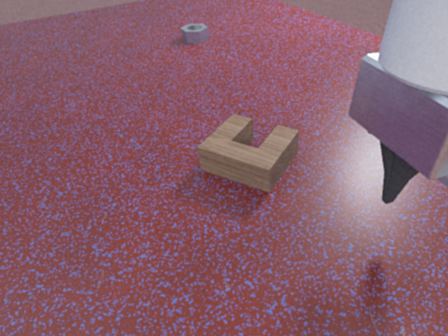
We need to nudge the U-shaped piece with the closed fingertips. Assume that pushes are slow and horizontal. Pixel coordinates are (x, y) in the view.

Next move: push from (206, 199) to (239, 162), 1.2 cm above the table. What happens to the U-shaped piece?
It slides along with almost no turn.
